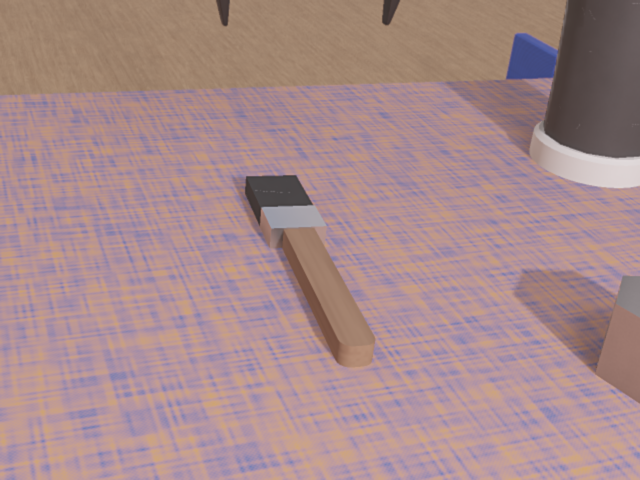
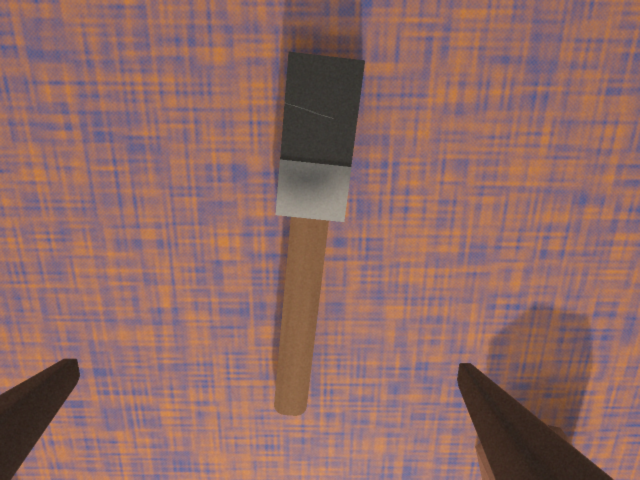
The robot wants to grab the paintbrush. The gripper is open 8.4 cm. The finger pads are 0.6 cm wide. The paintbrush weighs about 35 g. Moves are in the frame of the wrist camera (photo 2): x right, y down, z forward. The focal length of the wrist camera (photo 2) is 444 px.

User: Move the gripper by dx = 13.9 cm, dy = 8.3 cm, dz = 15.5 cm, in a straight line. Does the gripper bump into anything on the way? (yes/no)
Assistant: no
